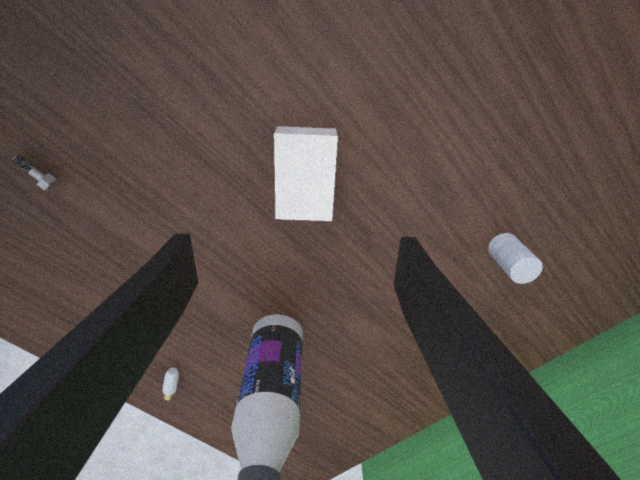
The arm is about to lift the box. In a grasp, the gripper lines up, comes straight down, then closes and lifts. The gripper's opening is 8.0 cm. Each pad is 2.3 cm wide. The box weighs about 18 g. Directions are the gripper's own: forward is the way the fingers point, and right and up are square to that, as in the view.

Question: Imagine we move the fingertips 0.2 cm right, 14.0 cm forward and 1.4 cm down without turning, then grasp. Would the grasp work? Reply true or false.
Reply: true
